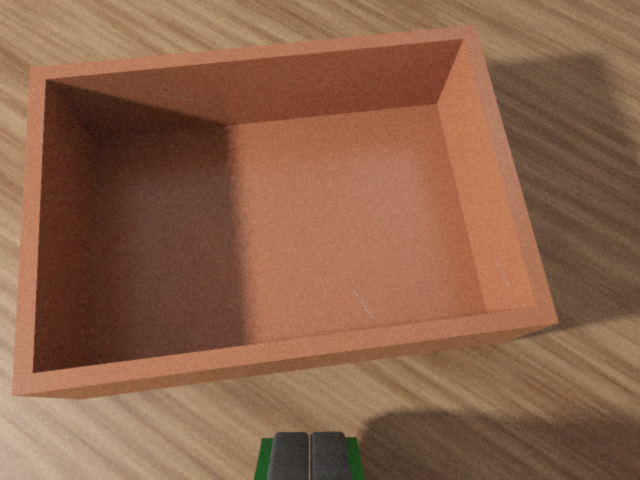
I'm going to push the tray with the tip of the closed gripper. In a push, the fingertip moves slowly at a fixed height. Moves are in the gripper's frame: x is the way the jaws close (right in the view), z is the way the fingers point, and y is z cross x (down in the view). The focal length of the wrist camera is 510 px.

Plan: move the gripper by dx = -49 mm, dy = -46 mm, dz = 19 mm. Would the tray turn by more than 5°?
Yes.
